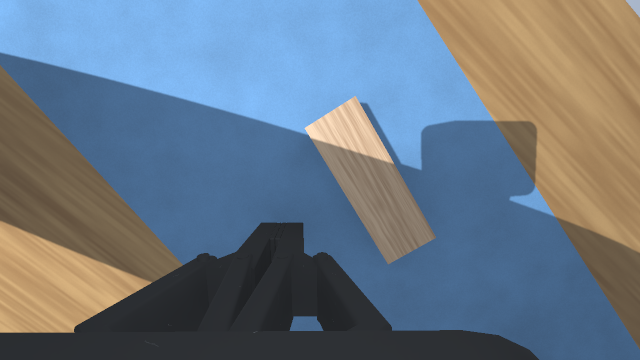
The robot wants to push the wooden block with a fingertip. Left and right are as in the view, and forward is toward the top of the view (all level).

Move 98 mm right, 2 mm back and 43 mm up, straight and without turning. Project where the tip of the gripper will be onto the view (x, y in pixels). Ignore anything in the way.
(508, 285)

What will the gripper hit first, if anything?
Nothing
